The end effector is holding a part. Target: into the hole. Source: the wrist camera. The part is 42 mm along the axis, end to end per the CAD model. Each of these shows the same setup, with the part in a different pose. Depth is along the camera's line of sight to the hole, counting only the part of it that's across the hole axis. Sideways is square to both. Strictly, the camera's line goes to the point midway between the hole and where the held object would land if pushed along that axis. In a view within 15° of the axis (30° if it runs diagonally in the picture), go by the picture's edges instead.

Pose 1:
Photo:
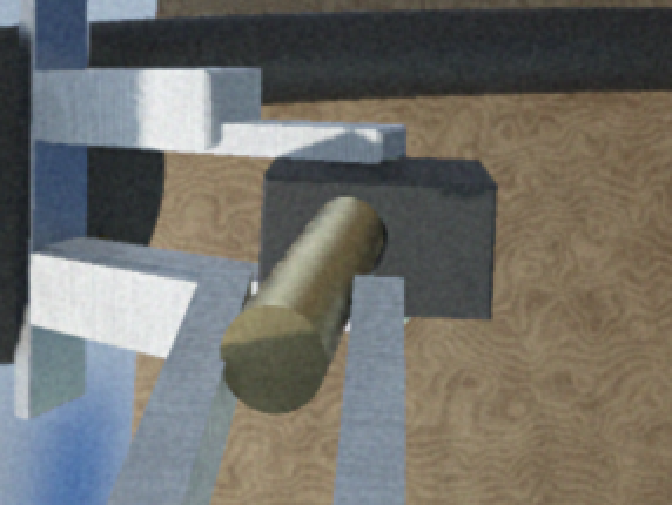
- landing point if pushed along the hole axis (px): [350, 213]
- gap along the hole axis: 13 mm

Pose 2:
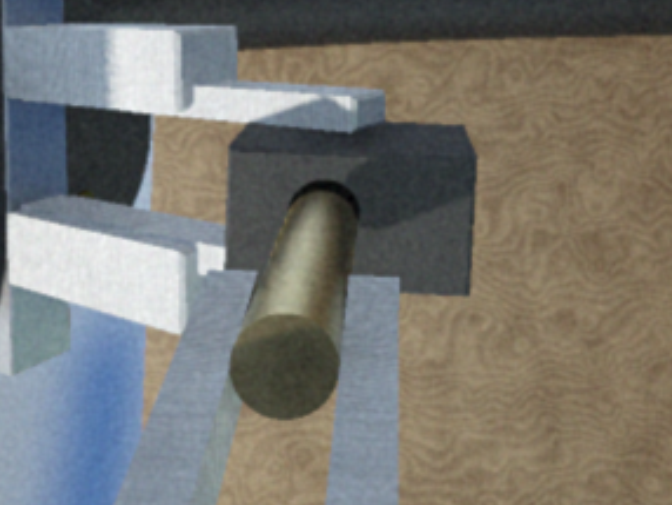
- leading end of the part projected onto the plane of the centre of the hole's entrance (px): [324, 215]
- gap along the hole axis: 5 mm

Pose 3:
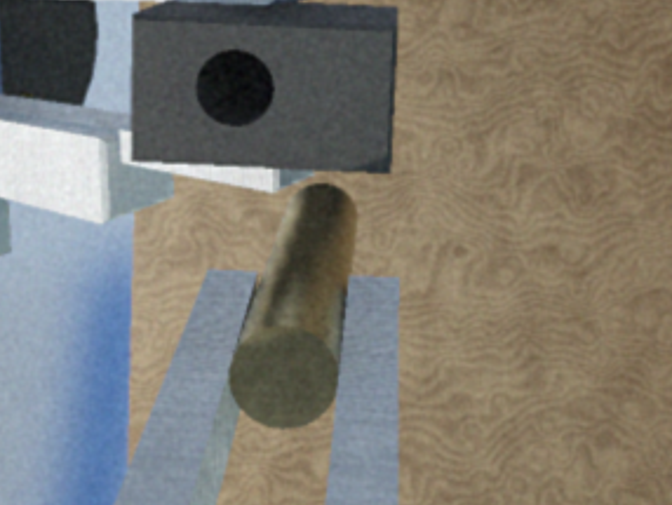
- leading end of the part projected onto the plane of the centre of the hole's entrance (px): [321, 217]
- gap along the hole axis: 0 mm

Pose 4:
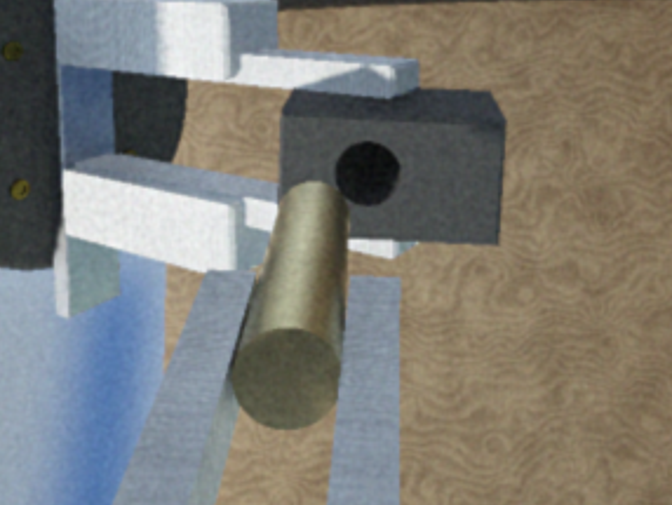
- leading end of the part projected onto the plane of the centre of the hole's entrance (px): [324, 175]
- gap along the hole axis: 19 mm

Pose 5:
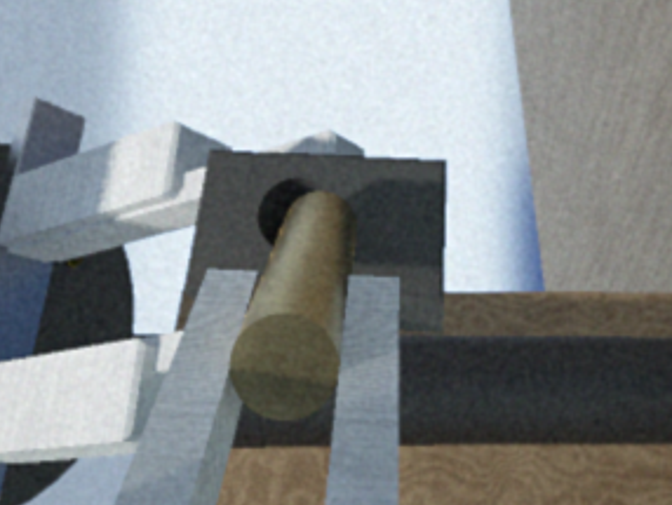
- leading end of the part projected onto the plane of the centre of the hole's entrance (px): [323, 232]
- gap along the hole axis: 3 mm

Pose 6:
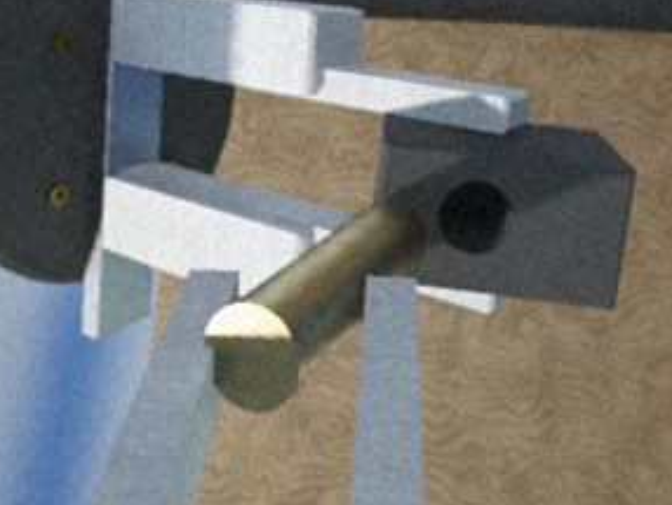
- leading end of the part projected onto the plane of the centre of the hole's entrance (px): [392, 224]
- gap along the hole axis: 4 mm
